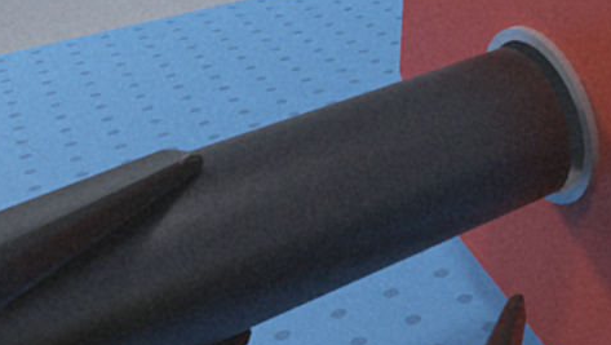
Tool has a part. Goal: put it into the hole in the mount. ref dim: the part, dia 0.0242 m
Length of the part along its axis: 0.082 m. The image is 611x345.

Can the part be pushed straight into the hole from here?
Yes. It's lined up and straight, so push it straight in.
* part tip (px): (524, 121)
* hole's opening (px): (534, 117)
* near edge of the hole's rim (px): (574, 102)
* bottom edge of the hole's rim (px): (563, 192)
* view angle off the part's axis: 61 degrees
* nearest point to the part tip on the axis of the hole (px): (524, 122)
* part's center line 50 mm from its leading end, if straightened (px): (205, 246)
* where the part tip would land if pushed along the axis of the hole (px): (534, 117)
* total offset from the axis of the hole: 0.0 mm
